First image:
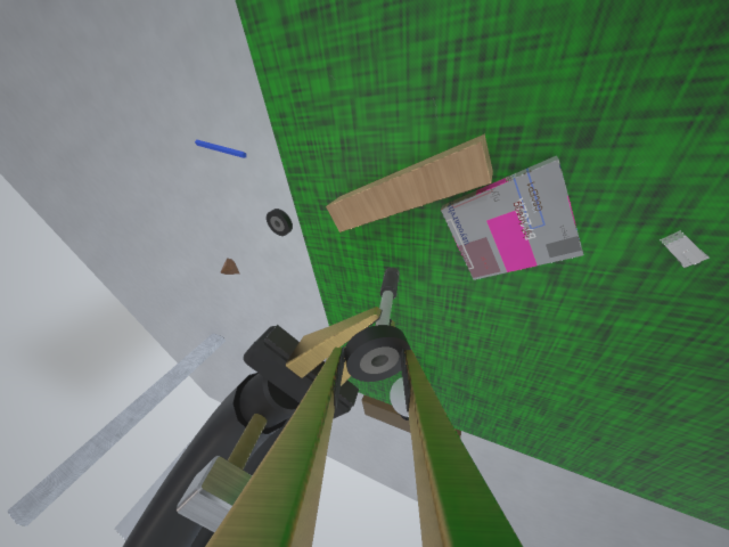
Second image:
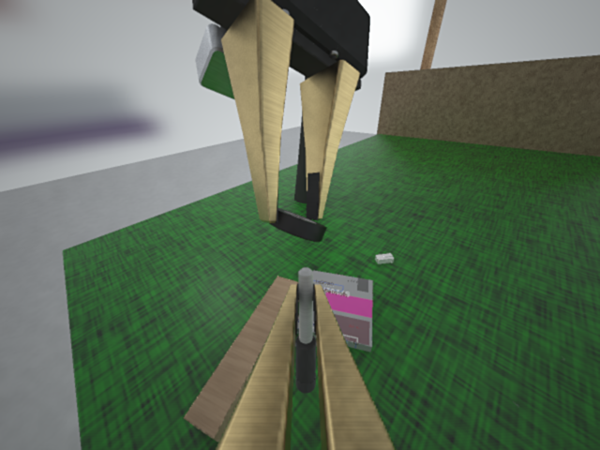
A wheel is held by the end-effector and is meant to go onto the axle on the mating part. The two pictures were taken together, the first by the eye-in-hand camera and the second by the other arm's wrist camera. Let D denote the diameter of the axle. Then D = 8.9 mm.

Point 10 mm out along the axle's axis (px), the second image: (305, 254)

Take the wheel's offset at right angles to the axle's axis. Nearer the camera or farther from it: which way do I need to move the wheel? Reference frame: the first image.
Farther from it.

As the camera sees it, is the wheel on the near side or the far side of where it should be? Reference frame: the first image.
the near side
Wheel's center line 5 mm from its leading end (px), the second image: (297, 223)
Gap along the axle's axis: 2.18 cm
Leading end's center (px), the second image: (294, 231)
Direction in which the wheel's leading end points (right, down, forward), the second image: [-0.36, 0.93, 0.11]
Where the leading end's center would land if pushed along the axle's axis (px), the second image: (295, 264)
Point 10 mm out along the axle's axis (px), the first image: (378, 346)

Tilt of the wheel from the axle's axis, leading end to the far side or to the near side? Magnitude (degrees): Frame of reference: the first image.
5° to the near side

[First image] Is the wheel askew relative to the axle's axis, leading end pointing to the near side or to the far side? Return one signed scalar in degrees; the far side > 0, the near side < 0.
-5

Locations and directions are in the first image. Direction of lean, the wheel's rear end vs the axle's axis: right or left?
Right
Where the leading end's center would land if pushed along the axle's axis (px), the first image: (380, 323)
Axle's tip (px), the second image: (305, 269)
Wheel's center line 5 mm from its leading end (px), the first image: (377, 354)
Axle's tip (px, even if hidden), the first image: (380, 335)
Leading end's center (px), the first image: (375, 347)

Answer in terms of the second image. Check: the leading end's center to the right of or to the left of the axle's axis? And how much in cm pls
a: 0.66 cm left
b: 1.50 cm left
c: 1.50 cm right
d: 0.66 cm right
a

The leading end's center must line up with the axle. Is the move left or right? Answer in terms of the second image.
Right
